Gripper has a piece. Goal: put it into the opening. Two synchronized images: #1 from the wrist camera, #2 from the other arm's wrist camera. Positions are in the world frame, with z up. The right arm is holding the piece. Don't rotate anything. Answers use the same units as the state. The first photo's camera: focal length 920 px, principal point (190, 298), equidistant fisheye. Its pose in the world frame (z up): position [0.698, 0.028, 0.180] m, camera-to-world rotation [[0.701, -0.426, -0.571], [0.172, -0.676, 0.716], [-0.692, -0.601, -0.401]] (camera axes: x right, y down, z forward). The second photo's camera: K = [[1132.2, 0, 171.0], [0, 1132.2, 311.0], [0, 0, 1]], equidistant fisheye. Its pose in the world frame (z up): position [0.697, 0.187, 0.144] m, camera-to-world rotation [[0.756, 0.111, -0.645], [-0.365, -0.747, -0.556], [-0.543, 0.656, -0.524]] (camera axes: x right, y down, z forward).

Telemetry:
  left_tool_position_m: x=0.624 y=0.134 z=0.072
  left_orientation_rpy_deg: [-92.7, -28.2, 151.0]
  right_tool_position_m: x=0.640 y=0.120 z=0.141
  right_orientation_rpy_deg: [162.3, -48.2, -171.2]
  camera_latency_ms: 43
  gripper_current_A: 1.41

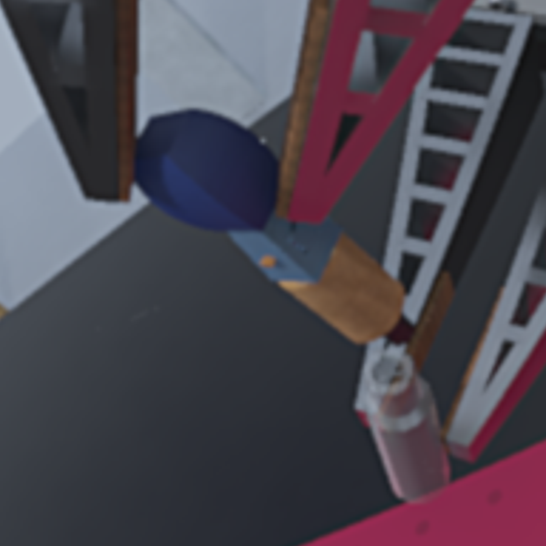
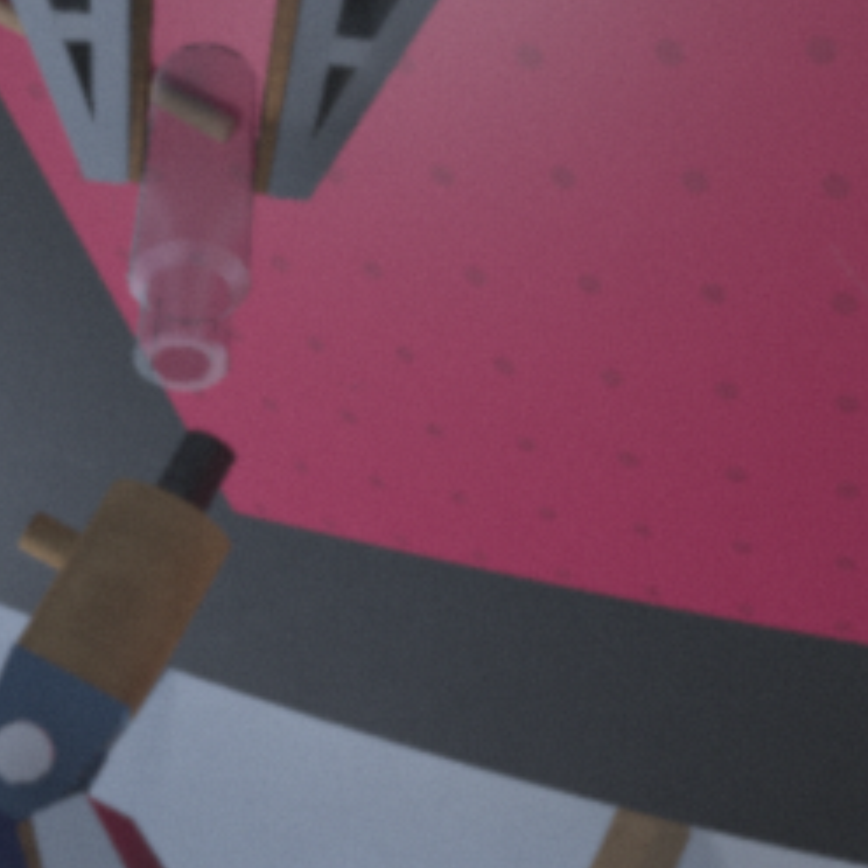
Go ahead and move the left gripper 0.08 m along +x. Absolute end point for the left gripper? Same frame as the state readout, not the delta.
x=0.704 y=0.134 z=0.072
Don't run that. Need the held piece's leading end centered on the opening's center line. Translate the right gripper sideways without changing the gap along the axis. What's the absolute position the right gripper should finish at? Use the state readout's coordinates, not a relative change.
x=0.637 y=0.120 z=0.143
